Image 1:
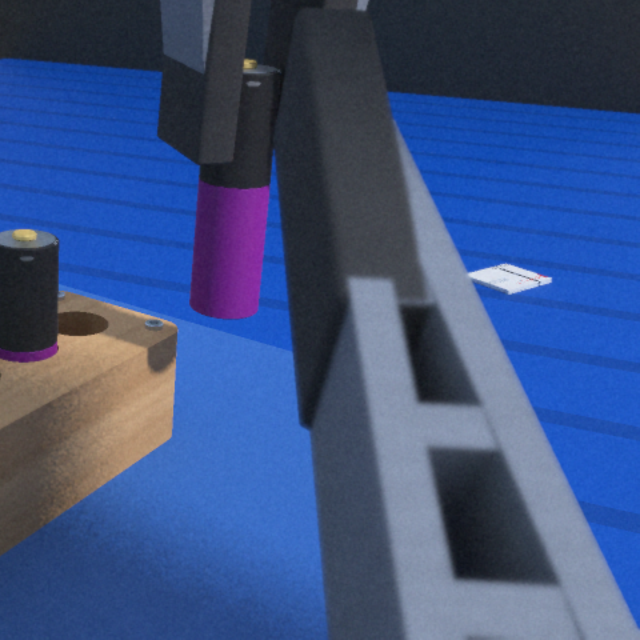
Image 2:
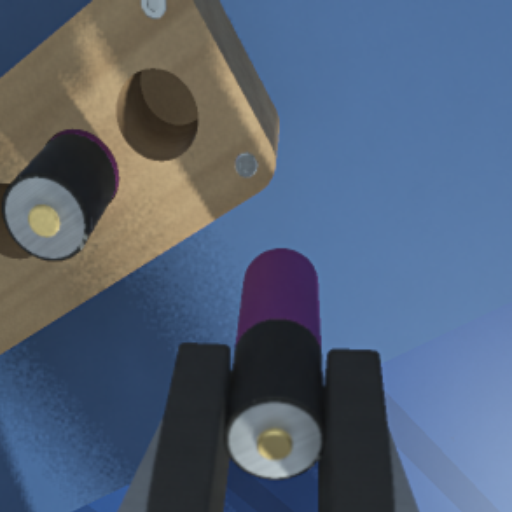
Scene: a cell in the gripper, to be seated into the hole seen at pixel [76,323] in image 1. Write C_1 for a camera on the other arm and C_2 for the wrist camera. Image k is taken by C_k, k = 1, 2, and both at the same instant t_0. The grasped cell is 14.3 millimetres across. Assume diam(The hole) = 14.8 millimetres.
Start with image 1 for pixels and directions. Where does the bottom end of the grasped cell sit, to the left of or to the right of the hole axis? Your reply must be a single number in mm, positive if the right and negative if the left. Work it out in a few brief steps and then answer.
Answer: Tip at [223, 307], hole at [76, 323]
Gap along the axis ≈ 10.7 mm
Pushed straight in, it lands at [220, 354]
Its miss has a component of 144.8 px to the right
Scale that way ≈ 4.55 px/mm
Offset = 144.8 / 4.55 = 31.8 mm
Answer: +31.8
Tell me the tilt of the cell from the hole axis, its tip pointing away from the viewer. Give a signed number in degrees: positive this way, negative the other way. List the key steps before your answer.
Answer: Tip at [223, 307]
50 mm back along its center line: [244, 67]
If it were straight, that would be at [240, 67]
The difference has a component of 0.1 px toward the viewer
At about 0.79 px/mm, that's 0.1 / 0.79 = 0.1 mm
Its back end leans asin(0.1 / 50) = 0° that way
Answer: 0
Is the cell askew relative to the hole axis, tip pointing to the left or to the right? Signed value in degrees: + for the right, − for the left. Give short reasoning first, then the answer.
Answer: Tip at [223, 307]
50 mm back along its center line: [244, 67]
If it were straight, that would be at [240, 67]
The difference has a component of 3.7 px to the right
At about 5.19 px/mm, that's 3.7 / 5.19 = 0.7 mm
Its back end leans asin(0.7 / 50) = 1° that way, so its tip points to the left
Answer: -1
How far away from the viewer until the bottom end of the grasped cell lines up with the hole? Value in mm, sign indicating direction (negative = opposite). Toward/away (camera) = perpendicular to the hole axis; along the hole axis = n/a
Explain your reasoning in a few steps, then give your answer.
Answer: Image 1: tip at [223, 307], hole at [76, 323]
Image 2: tip at [280, 284], hole at [157, 116]
Let g be the gap along the axis, d the offset away from image 1's camera, and s the offset to the right in image 1
s ≈ 31.8 mm
In image 1 it looks 3.9 mm out along the axis: 0.93 g + 0.38 d - 0.03 s = 3.9
In image 2 it looks 9.2 mm out along the axis: 0.28 g - 0.94 d - 0.2 s = 9.2
Solving: g = 10.7 mm, d = -13.4 mm
Answer: +13.4
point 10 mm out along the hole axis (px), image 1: [77, 282]
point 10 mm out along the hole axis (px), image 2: [148, 131]
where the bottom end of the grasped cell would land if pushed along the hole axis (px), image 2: [282, 261]
